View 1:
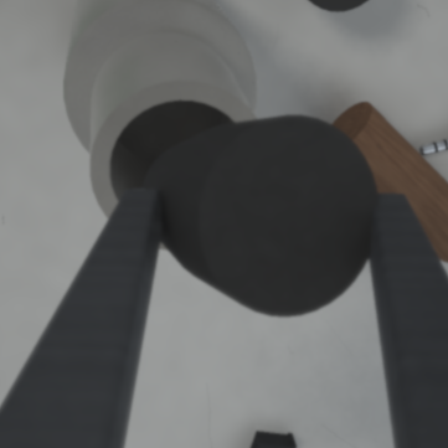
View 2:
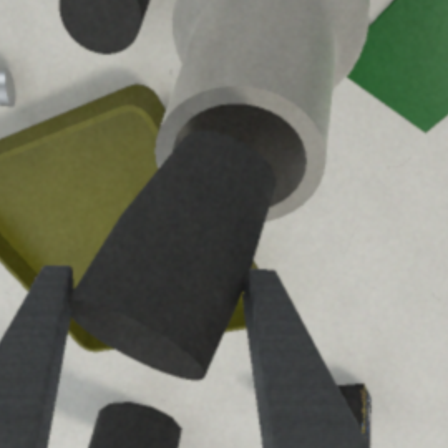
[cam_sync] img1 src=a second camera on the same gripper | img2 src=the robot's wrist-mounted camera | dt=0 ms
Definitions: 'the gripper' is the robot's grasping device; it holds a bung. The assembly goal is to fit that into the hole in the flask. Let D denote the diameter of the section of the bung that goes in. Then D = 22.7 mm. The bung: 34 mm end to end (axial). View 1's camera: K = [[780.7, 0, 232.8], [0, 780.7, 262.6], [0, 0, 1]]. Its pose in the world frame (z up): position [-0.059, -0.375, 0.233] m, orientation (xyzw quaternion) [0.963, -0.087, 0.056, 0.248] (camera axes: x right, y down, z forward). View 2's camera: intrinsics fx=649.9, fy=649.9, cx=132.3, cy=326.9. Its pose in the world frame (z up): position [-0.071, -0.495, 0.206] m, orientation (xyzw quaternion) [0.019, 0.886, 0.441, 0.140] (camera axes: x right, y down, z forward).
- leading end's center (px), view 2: (227, 167)
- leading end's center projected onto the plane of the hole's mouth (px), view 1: (191, 185)
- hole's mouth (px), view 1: (181, 170)
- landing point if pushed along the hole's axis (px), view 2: (231, 148)
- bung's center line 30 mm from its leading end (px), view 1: (279, 215)
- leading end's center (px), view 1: (194, 197)

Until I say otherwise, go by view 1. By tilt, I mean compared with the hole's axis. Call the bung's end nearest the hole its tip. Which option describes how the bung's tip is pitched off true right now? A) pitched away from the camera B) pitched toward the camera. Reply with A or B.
A

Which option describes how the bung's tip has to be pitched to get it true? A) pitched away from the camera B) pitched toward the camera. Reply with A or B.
B

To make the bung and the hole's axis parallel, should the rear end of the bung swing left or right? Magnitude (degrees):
left, 18 degrees

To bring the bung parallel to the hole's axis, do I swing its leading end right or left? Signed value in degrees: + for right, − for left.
+18
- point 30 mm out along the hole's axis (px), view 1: (203, 255)
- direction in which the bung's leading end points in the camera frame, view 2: [0.46, -0.86, 0.24]
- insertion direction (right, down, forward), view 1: [-0.15, -0.47, 0.87]
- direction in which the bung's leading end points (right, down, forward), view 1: [-0.39, -0.15, 0.91]
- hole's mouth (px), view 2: (237, 161)
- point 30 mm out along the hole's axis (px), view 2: (209, 292)

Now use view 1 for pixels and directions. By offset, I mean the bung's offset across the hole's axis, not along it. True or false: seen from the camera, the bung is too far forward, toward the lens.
False

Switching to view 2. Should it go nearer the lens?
No
